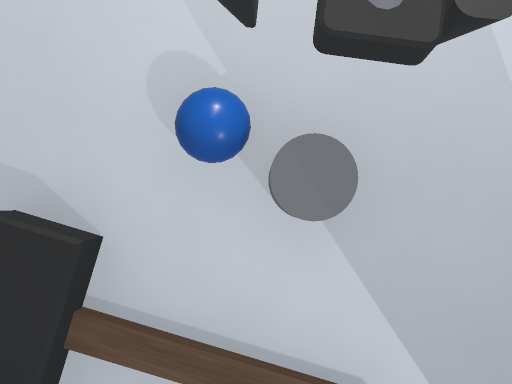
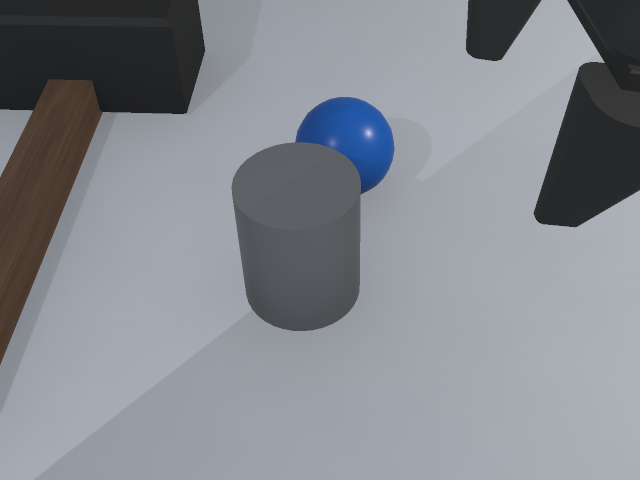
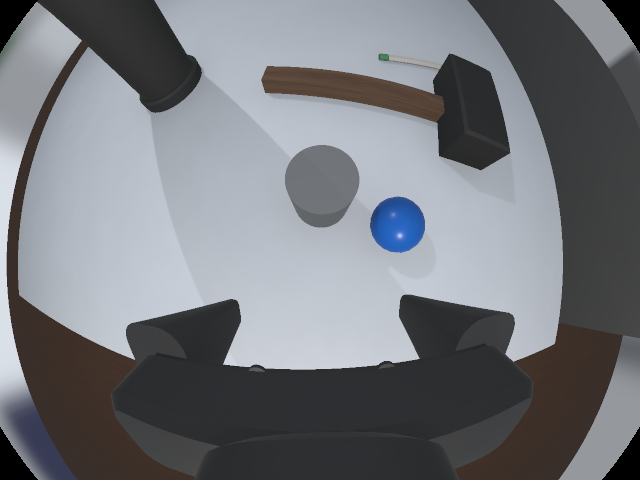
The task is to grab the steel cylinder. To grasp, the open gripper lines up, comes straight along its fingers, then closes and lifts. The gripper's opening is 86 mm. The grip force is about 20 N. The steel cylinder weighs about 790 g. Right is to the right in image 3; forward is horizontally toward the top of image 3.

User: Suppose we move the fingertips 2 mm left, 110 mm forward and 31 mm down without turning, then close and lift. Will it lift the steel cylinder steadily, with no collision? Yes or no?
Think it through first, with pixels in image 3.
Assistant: Open fingertips: (258, 147) and (375, 144)
Their height above the table: 46 mm
Way in: clear.
The fingers overlap it by 14 mm from their tips.
They meet a corner or a slope.
That's too steep for friction to hold.
Answer: No
